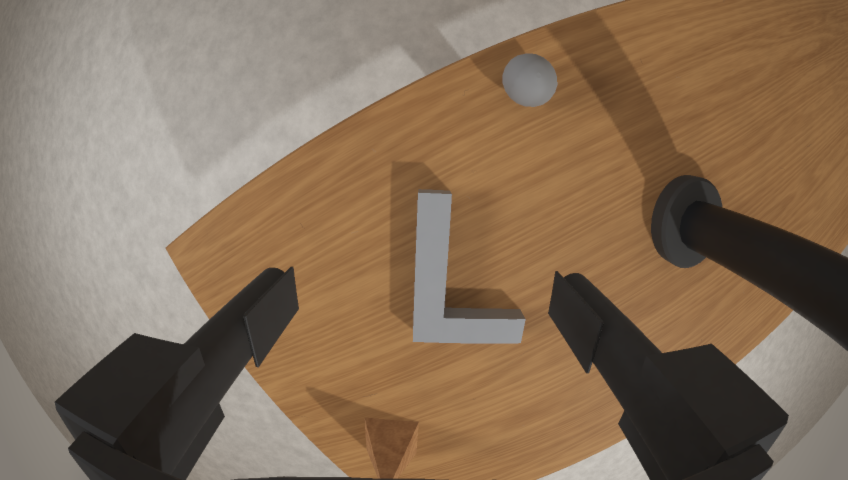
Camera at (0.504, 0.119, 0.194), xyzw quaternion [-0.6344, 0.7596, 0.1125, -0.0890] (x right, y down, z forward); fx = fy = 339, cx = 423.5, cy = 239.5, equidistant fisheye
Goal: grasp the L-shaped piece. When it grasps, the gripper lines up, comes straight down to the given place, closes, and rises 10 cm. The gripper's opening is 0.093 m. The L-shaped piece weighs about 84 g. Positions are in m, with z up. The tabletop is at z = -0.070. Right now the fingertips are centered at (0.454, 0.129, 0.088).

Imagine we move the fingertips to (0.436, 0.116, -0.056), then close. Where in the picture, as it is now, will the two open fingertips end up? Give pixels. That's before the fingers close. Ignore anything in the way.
(385, 228) and (505, 231)

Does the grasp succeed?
Yes
